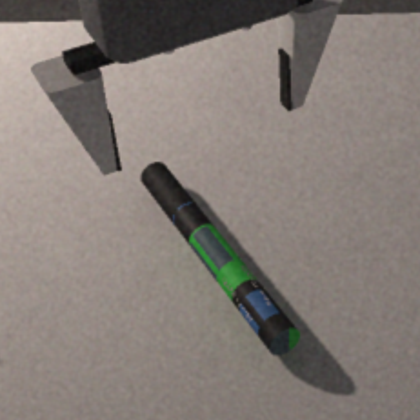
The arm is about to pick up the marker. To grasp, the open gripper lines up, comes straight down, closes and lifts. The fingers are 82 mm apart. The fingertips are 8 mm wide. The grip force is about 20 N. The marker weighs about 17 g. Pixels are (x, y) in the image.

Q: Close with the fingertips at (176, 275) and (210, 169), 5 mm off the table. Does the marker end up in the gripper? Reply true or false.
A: true
